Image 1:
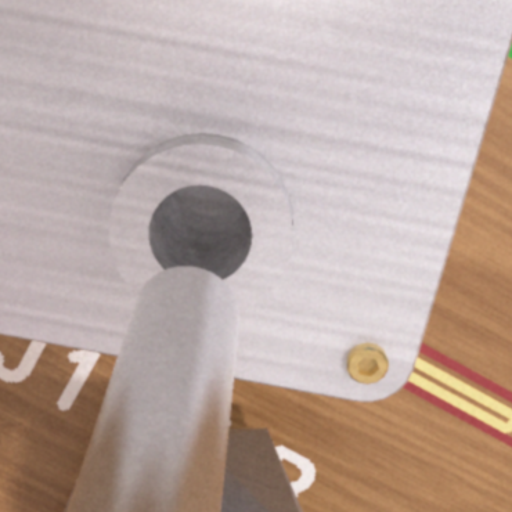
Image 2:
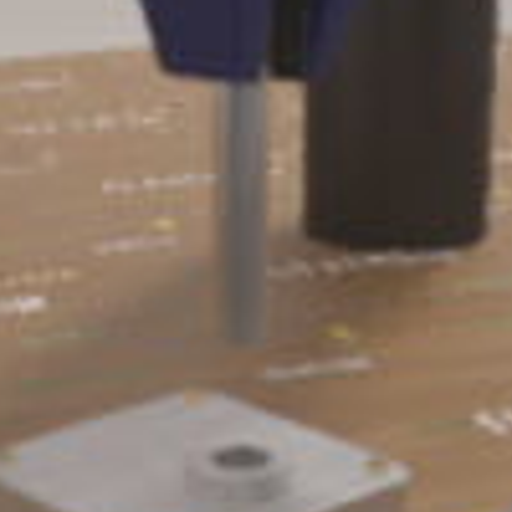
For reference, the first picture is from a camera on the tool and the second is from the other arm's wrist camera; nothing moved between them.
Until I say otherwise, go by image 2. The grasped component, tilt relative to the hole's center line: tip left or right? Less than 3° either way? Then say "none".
none
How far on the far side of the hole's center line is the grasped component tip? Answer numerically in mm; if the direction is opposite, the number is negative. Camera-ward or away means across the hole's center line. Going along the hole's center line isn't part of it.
0.5
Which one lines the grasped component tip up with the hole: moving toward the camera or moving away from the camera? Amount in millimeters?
Toward, 0.5 mm
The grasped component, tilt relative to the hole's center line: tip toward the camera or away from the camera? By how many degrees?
Toward, 0.1°
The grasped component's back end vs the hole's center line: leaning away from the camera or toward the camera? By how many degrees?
Away, 0.1°
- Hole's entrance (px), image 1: [200, 235]
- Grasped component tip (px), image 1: [186, 315]
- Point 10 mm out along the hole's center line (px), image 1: [192, 269]
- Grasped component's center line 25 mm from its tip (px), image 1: [155, 464]
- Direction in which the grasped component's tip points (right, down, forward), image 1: [0.10, -0.46, 0.88]
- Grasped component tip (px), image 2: [240, 336]
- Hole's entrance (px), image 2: [241, 457]
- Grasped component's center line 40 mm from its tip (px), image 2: [240, 104]
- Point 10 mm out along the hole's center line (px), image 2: [240, 404]
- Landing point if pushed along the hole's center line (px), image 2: [241, 456]
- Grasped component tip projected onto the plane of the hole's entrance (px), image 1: [204, 233]
